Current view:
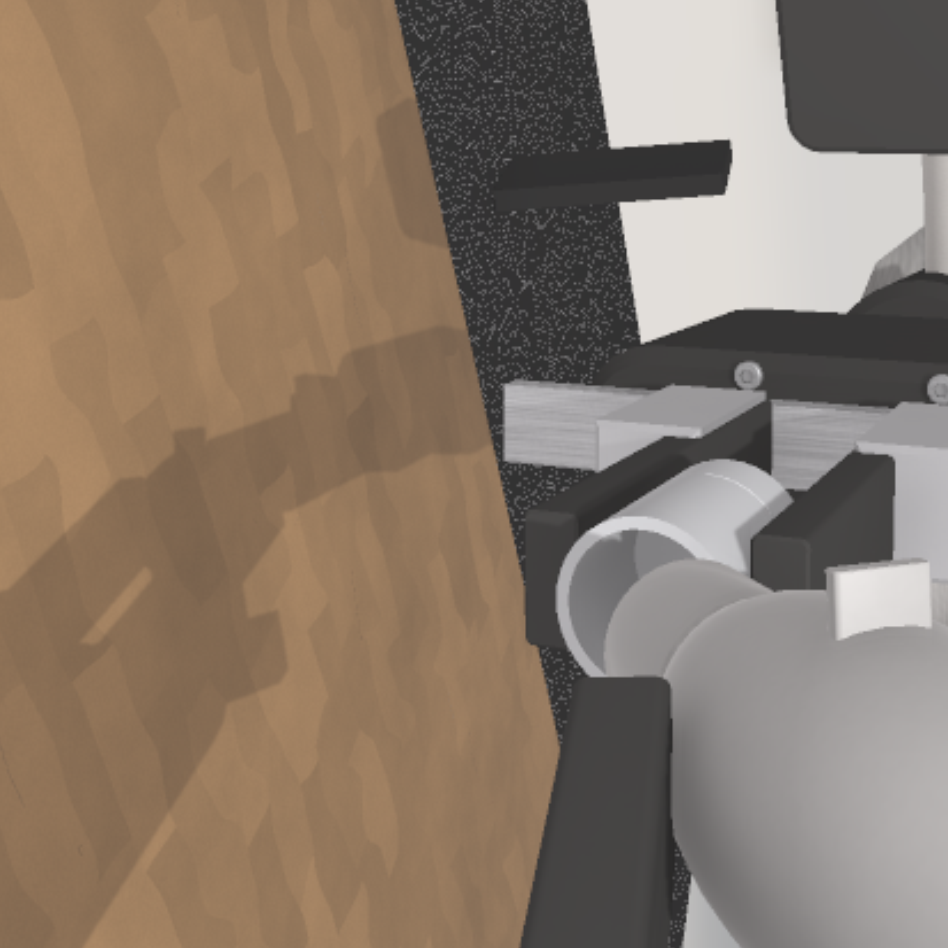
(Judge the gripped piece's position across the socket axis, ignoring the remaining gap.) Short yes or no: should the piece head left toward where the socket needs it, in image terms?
Yes
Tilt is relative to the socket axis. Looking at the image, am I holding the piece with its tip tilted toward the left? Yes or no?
Yes
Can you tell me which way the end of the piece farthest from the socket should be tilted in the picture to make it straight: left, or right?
Left
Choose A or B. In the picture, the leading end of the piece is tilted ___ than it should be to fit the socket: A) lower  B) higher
A
